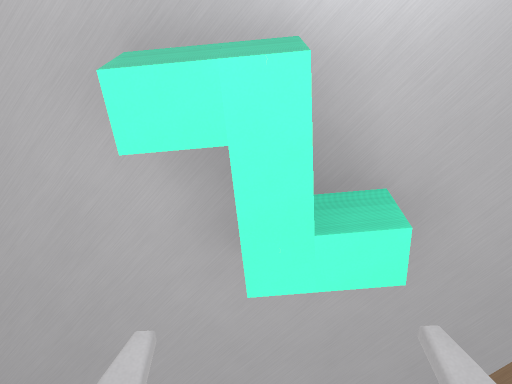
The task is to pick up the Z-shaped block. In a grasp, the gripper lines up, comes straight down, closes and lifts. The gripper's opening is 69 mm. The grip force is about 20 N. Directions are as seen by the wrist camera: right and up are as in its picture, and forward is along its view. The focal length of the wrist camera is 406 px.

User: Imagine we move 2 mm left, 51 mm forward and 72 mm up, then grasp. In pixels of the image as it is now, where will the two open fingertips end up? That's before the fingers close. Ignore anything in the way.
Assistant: (183, 102) and (361, 101)

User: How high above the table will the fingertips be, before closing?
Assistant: 7 mm

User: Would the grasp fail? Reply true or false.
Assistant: true

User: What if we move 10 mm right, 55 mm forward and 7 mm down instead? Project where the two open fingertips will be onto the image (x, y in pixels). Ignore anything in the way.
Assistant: (214, 303) and (387, 300)

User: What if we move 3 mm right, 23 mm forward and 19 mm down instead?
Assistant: (183, 369) and (399, 365)

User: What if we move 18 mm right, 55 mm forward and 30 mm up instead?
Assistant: (234, 211) and (407, 209)

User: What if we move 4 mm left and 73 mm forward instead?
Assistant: (188, 277) and (344, 275)

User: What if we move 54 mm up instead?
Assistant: (155, 130) and (418, 127)
